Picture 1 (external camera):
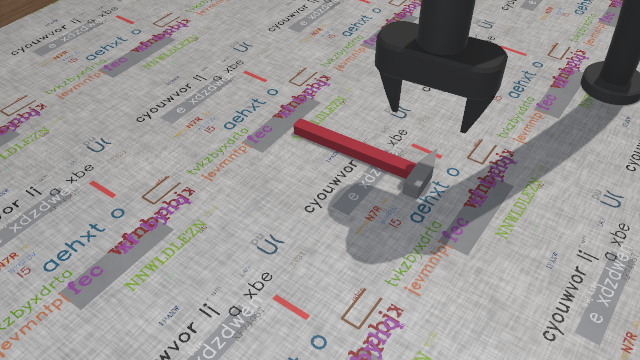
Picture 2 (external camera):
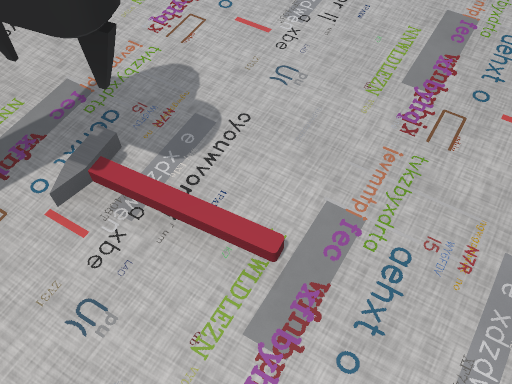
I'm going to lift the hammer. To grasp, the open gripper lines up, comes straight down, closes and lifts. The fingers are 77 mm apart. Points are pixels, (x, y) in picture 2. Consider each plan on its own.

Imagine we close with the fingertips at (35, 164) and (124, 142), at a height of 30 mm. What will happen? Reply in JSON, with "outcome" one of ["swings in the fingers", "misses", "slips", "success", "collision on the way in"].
{"outcome": "misses"}

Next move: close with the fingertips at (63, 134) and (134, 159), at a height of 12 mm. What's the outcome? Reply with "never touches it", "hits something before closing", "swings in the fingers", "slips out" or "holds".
holds

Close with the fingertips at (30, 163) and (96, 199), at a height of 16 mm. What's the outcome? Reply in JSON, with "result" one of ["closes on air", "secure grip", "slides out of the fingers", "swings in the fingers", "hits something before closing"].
{"result": "secure grip"}

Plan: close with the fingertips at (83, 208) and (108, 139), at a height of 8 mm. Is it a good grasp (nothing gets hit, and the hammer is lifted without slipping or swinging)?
No.

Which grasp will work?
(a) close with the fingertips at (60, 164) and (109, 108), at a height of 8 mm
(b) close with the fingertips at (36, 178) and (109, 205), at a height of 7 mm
(b)

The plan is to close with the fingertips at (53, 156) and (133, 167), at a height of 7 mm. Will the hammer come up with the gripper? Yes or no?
Yes

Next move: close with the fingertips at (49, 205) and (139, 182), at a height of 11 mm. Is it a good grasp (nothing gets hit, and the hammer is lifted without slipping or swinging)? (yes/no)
no
